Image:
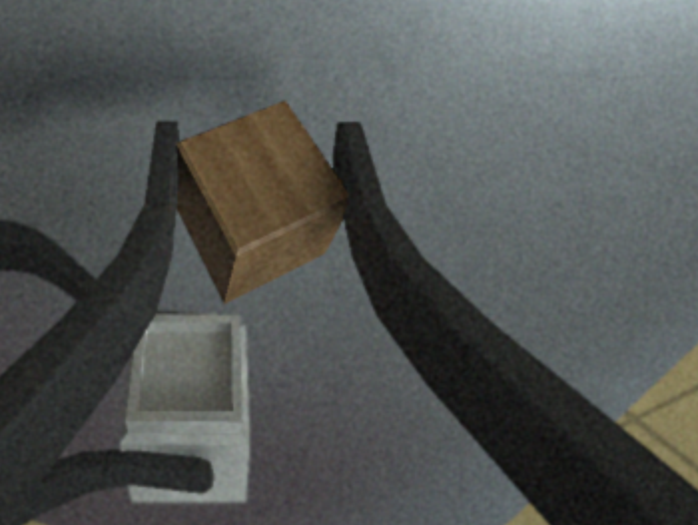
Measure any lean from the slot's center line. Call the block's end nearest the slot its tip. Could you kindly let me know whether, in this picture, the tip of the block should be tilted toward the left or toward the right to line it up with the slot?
The tip should be tilted toward the right.
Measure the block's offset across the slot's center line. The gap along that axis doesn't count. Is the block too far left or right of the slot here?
right
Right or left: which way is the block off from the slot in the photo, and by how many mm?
Right, 11 mm
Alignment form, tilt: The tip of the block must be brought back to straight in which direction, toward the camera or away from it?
The tip must be brought back 16° toward the camera.
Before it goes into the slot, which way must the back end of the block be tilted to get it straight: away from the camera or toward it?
The back end must be tilted 16° away from the camera.
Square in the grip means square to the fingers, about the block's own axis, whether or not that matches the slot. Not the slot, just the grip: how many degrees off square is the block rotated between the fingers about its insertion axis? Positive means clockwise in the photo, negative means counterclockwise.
-27°
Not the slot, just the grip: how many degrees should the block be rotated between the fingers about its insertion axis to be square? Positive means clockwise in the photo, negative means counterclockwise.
27°
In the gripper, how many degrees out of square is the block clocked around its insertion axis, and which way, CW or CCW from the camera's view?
27° CCW
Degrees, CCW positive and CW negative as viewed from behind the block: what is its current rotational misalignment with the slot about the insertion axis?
28°
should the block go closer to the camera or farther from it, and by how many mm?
farther from the camera, 2 mm
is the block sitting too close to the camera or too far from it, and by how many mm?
too close to the camera, 2 mm
